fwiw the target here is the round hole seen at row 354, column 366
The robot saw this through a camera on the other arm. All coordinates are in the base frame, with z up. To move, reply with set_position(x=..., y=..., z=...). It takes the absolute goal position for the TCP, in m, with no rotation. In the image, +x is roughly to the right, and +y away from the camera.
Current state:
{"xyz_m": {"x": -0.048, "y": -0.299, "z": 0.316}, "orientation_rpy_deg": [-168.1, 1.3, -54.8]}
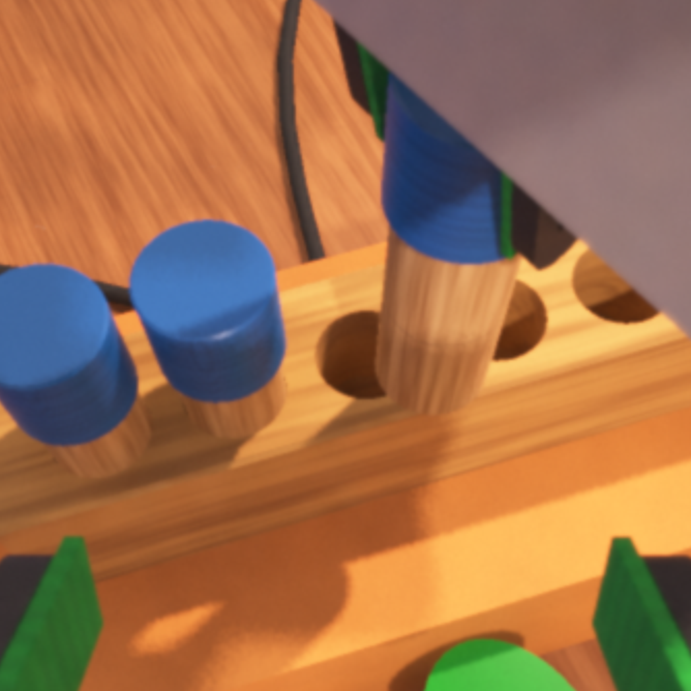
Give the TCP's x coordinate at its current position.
-0.048 m
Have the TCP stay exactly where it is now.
set_position(x=-0.048, y=-0.299, z=0.316)
